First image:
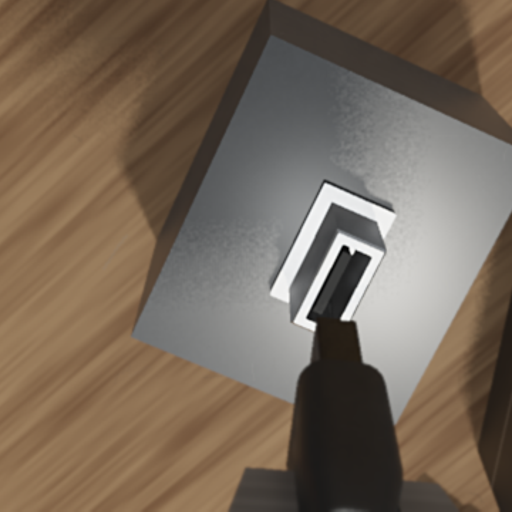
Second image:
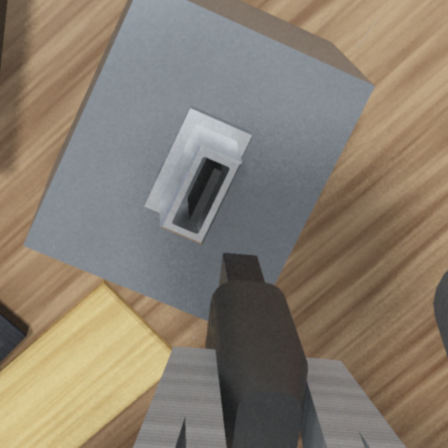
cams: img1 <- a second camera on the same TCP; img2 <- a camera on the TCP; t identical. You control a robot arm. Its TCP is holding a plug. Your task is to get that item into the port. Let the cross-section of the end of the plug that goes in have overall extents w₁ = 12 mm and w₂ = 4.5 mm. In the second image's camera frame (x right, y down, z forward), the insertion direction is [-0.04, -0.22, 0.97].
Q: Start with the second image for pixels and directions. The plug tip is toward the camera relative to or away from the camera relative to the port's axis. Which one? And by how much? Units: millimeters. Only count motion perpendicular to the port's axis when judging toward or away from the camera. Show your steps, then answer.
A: The second image: tip at [234, 297], port at [200, 195]
The first image: tip at [329, 367], port at [338, 288]
Let g be the gap along the axis, d the offset away from the second image's camera, and s the offset to the right in the second image
s ≈ 2.7 mm
In the second image it looks 13.4 mm out along the axis: 0.33 g + 0.95 d - 0.03 s = 13.4
In the first image it looks 8.3 mm out along the axis: 0.38 g - 0.92 d - 0.04 s = 8.3
Solving: g = 30.7 mm, d = 3.5 mm
Answer: away, 3.5 mm
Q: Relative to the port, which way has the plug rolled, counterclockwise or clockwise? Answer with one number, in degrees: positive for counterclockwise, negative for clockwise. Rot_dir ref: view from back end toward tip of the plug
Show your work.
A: Across its tip, its midline runs from [217, 296] to [252, 299]
Matched to the port, that would run from [218, 291] to [250, 304]
So it's rolled about 18° counterclockwise
Answer: 18
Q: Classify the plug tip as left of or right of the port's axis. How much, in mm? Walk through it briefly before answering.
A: Tip at [234, 297], port at [200, 195]
Gap along the axis ≈ 30.9 mm
Pushed straight in, it lands at [220, 214]
Its miss has a component of 17.1 px right
Scale that way ≈ 6.31 px/mm
Offset = 17.1 / 6.31 = 2.7 mm
Answer: right, 2.7 mm
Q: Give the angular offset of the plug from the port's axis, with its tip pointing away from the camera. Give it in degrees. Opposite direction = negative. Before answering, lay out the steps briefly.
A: If it were straight, the plug would be seen about 25° from end-on
It's seen about 24° from end-on
Its back end leans 25 - 24 = 1° toward the camera, so its tip points away from the camera
Answer: 1
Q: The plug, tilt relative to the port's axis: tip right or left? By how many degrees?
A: left, 1°
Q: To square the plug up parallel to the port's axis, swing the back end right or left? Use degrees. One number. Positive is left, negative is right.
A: 1
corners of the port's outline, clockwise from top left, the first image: [342, 242], [373, 256], [334, 332], [304, 318]
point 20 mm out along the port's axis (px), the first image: [350, 350]
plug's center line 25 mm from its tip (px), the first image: [343, 500]
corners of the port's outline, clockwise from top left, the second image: [203, 156], [230, 167], [198, 234], [171, 223]
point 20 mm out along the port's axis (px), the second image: [206, 243]
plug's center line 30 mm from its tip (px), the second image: [261, 420]
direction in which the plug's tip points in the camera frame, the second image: [-0.06, -0.19, 0.98]
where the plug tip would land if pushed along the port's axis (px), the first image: [315, 266]
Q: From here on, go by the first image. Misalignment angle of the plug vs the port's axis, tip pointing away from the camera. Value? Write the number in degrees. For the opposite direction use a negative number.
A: -2
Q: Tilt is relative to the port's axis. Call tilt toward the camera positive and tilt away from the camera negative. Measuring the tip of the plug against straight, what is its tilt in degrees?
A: +2°
